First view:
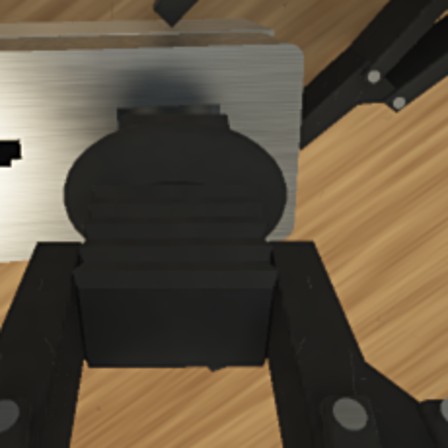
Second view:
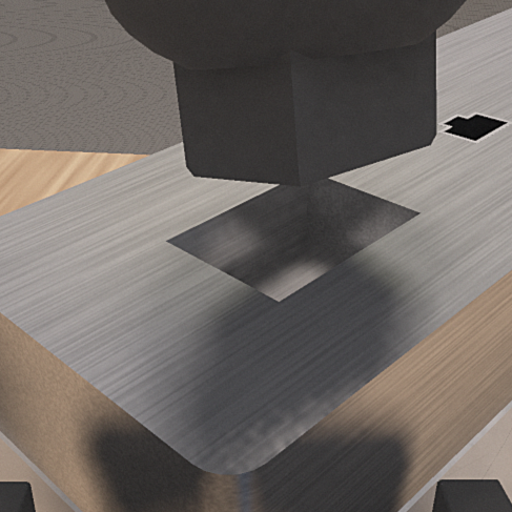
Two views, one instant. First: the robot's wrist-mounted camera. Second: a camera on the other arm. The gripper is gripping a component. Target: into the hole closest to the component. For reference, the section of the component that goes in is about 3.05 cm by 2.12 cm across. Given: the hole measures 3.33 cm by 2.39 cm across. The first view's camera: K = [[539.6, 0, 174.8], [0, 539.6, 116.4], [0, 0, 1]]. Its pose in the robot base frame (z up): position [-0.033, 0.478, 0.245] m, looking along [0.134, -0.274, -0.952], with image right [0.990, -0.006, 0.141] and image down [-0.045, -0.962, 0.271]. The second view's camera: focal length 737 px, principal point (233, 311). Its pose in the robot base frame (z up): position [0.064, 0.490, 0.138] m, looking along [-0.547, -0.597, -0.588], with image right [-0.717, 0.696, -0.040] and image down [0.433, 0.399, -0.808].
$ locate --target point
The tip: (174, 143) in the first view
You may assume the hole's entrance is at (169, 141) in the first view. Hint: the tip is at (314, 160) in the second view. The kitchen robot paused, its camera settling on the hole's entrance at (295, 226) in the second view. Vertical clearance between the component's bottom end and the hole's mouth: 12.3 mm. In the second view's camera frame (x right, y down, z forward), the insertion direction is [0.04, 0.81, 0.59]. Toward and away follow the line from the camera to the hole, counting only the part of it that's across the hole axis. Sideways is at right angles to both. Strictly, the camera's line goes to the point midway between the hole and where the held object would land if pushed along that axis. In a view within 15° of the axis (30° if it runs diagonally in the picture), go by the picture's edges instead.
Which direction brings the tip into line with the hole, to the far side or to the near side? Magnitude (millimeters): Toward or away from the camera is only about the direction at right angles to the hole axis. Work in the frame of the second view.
2.3 mm to the far side
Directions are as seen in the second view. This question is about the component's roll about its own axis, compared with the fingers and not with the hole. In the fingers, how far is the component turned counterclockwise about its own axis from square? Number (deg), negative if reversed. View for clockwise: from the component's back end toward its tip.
0
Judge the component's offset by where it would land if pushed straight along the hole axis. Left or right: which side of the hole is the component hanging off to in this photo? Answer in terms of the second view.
right
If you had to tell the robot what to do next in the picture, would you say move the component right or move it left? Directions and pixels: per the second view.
I'd say move it left.
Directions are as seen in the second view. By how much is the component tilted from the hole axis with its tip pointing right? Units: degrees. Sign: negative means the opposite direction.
5
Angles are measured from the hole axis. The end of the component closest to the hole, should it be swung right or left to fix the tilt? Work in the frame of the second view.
It should be swung left.
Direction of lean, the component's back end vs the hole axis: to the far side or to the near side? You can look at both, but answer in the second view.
far side
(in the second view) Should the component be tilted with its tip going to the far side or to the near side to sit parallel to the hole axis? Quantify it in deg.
15° to the far side
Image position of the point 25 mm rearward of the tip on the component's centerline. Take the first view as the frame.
(175, 194)
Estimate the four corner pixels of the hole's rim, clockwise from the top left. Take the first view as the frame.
(116, 108), (220, 103), (219, 173), (119, 179)
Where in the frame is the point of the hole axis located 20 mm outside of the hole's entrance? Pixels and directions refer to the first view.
(178, 163)
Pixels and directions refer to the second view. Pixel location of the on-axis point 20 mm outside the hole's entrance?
(296, 102)
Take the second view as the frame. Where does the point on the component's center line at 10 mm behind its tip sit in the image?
(309, 89)
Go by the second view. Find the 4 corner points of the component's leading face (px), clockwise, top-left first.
(193, 176), (324, 141), (430, 145), (300, 186)
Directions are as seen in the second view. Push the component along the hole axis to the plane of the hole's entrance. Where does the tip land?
(312, 234)
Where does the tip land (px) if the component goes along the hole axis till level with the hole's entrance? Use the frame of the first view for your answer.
(169, 131)
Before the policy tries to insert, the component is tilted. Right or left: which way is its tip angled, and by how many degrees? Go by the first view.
Right, 12 degrees
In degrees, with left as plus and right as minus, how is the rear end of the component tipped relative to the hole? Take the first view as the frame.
+12°
